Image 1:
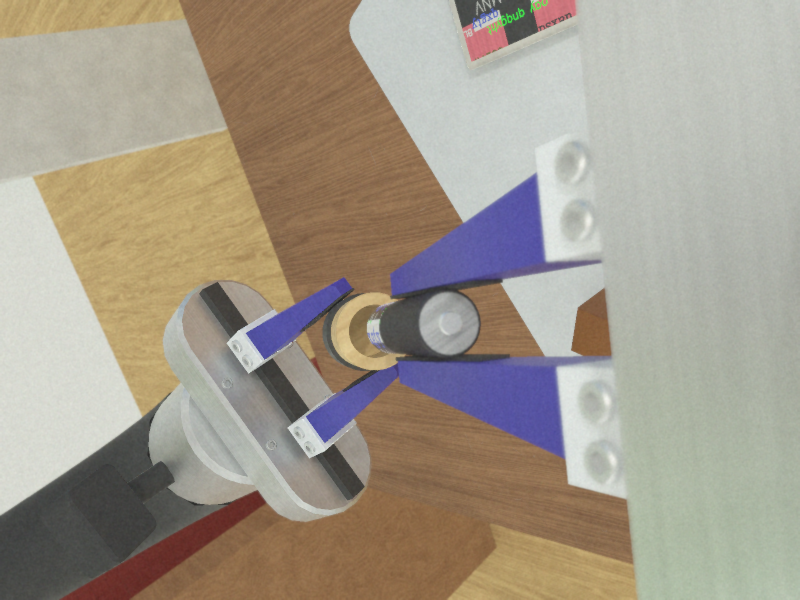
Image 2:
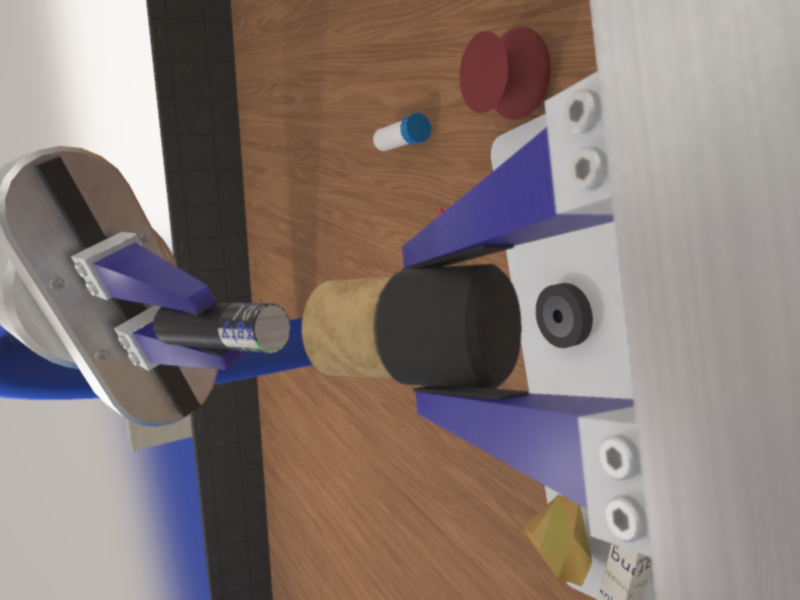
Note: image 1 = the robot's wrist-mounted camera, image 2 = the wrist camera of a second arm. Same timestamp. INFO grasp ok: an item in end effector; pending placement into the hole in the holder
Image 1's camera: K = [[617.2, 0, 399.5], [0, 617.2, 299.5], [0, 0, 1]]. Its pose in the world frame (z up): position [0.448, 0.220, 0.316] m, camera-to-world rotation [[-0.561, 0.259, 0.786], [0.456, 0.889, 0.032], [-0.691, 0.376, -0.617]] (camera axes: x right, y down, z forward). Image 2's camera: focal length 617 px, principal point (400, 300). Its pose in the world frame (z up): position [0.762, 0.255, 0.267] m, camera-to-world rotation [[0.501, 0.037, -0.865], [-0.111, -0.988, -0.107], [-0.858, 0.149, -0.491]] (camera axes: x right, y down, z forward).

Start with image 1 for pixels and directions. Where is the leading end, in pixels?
(391, 328)
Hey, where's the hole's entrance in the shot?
(375, 331)
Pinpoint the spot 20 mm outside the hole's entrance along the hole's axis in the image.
(385, 330)
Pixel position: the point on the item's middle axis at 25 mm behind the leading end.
(415, 326)
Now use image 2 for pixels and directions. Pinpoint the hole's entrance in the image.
(333, 327)
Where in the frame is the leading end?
(272, 327)
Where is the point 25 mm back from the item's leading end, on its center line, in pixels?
(218, 325)
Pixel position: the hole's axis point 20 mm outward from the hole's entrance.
(278, 328)
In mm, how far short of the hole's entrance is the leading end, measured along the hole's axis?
23.3 mm
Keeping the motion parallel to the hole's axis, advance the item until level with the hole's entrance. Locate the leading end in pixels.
(335, 327)
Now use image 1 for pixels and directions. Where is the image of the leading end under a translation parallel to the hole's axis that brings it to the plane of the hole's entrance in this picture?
(378, 329)
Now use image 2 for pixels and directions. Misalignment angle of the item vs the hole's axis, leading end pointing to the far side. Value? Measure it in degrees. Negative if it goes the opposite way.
-3
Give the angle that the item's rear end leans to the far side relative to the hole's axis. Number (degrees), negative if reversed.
3
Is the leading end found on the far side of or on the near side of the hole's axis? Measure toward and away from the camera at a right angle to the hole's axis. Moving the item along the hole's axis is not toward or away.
Far side
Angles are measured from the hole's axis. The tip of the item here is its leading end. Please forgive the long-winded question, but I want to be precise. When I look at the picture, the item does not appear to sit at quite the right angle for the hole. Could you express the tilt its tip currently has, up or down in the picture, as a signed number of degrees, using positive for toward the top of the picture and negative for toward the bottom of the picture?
-2°
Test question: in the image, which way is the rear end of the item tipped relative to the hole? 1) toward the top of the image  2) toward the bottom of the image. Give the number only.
1
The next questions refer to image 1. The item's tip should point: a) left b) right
b
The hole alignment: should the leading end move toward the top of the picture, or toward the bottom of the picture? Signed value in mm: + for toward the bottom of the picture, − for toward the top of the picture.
0.6
